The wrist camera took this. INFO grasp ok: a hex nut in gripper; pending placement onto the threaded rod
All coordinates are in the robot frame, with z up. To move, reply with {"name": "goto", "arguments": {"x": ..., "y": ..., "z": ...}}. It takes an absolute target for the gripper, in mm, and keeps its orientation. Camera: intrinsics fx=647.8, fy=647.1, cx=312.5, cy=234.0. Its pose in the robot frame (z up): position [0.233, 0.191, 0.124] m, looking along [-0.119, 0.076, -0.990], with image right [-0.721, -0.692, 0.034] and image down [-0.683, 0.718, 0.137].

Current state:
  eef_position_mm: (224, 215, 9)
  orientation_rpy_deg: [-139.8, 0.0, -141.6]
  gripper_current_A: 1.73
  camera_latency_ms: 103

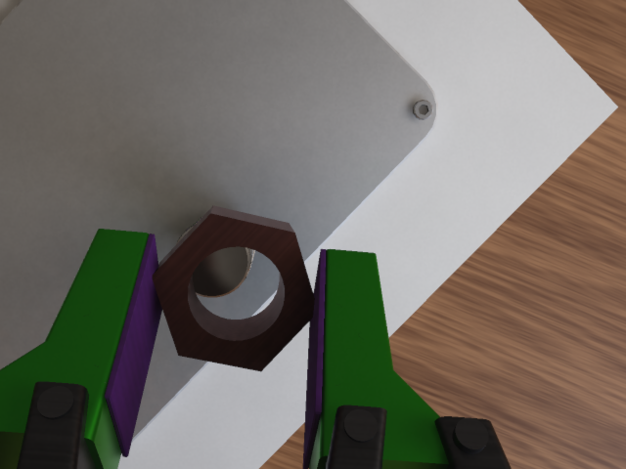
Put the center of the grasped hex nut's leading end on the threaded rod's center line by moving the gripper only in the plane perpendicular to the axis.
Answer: {"name": "goto", "arguments": {"x": 230, "y": 217, "z": 9}}
